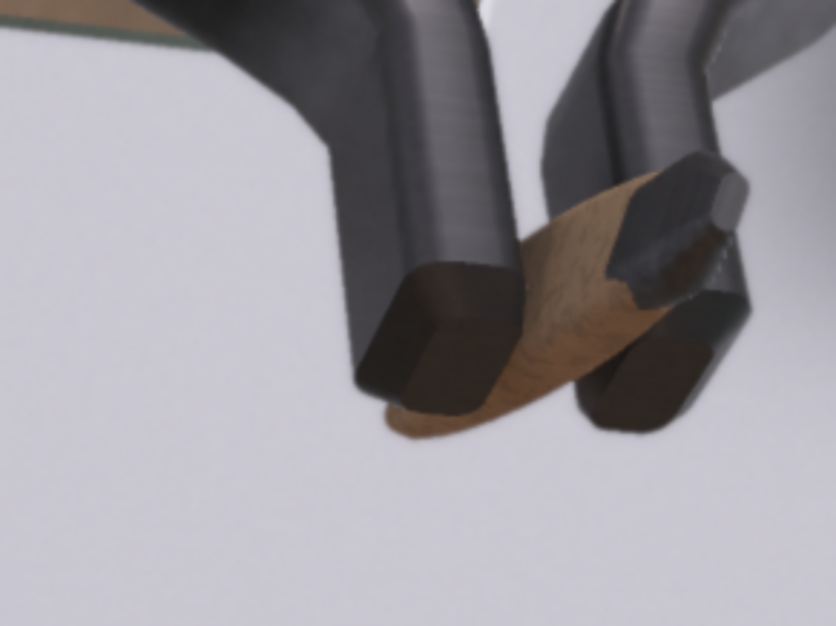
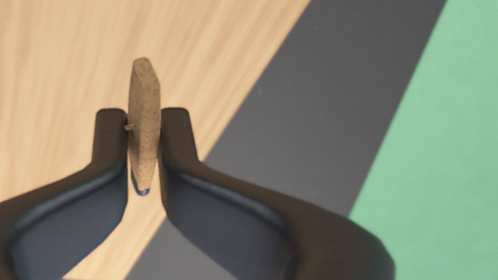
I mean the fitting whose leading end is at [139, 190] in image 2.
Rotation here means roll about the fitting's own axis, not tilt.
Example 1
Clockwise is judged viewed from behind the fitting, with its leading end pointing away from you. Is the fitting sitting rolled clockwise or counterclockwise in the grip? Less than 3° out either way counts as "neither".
counterclockwise
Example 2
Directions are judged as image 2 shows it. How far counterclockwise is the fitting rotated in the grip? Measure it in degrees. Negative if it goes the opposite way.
+18
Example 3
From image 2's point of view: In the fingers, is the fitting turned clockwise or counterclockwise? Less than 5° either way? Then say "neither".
counterclockwise
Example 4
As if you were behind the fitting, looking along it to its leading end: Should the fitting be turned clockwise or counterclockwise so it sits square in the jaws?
clockwise
